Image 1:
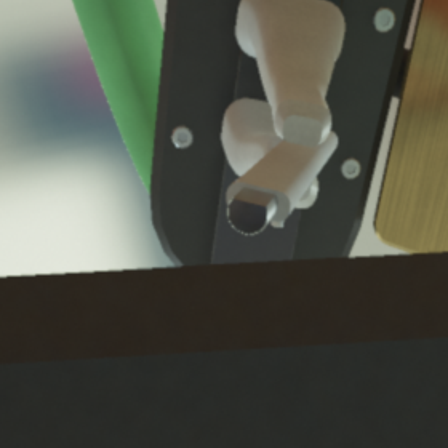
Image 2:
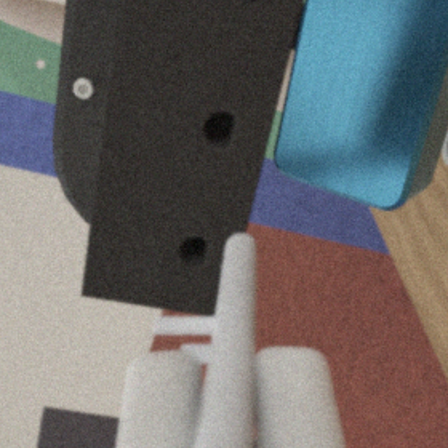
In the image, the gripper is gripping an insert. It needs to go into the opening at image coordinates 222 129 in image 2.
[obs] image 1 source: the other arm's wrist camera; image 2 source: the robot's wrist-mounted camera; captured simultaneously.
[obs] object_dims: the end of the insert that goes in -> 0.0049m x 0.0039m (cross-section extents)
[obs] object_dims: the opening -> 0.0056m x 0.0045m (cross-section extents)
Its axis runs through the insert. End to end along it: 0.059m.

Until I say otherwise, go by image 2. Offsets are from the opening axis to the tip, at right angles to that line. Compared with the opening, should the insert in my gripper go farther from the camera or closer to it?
It should go closer to the camera.
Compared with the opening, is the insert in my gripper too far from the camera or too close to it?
It's too far from the camera.
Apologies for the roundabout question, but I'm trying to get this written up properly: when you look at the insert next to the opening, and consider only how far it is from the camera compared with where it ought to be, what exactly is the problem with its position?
It's too far from the camera
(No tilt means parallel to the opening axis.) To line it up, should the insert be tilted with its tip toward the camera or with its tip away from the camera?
Tilt it 13° with its tip toward the camera.
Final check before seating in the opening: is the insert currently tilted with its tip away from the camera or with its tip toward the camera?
It is tilted with its tip 13° away from the camera.
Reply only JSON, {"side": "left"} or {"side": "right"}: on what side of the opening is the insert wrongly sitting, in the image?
{"side": "right"}
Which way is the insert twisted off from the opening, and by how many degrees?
Counterclockwise, 13°
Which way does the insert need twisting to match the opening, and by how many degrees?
Clockwise, 13°
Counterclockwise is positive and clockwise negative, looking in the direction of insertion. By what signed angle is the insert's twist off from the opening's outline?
+13°
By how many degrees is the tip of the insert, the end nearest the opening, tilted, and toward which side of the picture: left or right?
3° to the right
